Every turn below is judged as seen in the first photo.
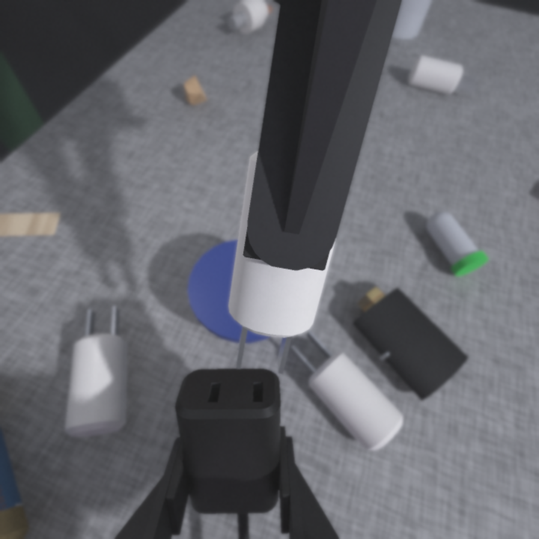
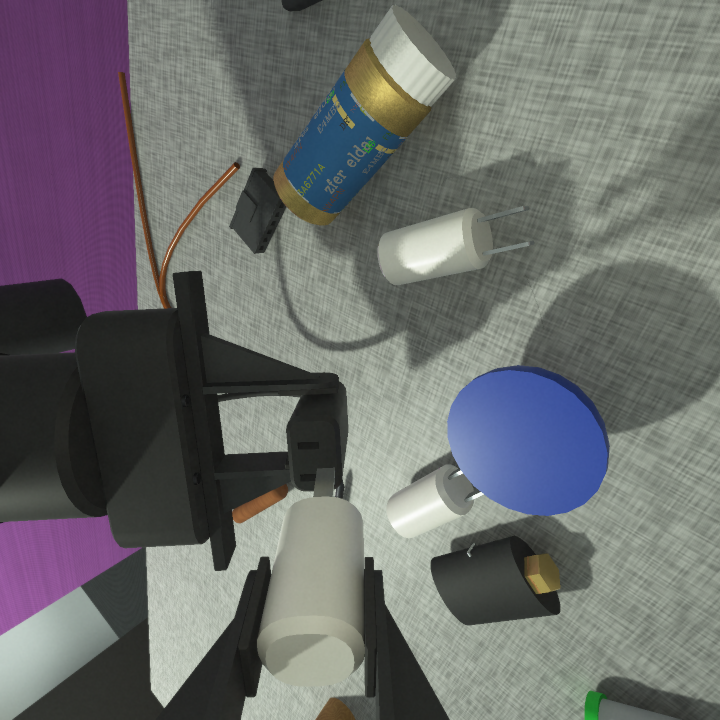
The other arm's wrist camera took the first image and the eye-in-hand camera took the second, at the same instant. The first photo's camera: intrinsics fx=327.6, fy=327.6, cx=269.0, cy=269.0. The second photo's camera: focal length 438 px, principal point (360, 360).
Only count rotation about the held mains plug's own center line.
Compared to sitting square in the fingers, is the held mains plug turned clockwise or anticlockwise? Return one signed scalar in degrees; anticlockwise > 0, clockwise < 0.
3.5
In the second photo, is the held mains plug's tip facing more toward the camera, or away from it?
Away
